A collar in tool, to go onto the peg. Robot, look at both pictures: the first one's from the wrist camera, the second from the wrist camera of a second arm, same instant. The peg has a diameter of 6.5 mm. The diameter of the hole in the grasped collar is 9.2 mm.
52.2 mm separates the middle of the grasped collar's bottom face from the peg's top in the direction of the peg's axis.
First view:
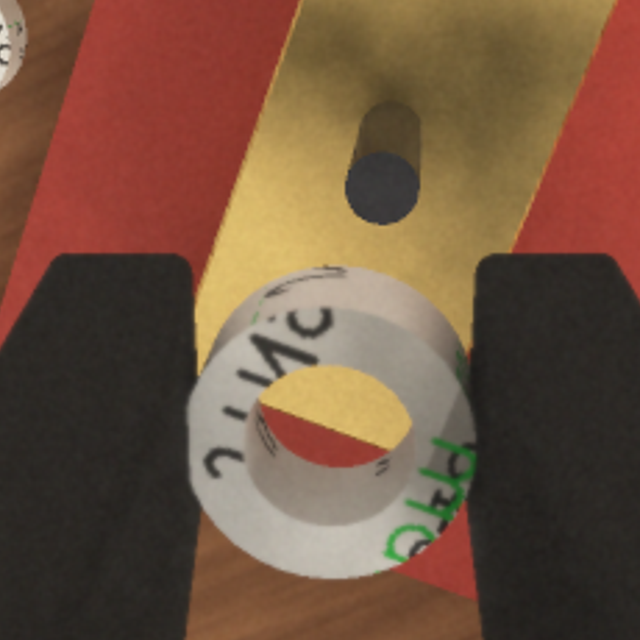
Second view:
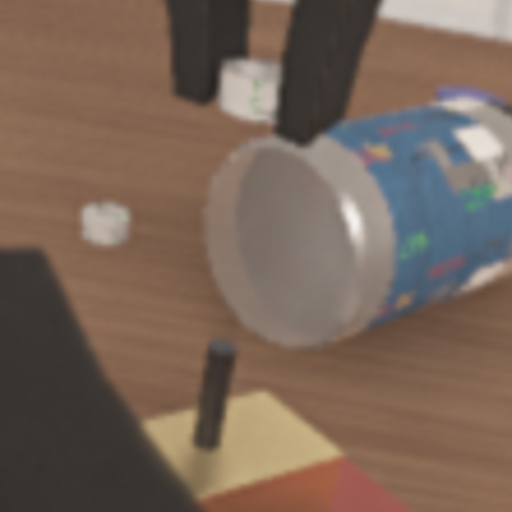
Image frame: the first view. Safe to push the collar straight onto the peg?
Yes. It's lined up and straight, so guide it straight on.
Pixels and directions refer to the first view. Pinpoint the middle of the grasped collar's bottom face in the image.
(338, 394)
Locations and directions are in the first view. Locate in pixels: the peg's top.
(382, 188)
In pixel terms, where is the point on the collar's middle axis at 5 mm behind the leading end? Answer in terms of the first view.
(332, 426)
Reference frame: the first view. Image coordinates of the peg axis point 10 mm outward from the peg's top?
(377, 217)
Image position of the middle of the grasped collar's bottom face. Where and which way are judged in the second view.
(257, 109)
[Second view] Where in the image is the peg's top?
(222, 346)
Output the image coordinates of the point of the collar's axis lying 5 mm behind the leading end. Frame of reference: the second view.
(260, 85)
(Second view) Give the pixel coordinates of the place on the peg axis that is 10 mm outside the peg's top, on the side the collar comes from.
(230, 304)
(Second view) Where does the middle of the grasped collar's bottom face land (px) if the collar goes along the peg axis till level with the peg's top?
(221, 344)
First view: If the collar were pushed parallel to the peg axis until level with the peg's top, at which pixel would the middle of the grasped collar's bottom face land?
(375, 185)
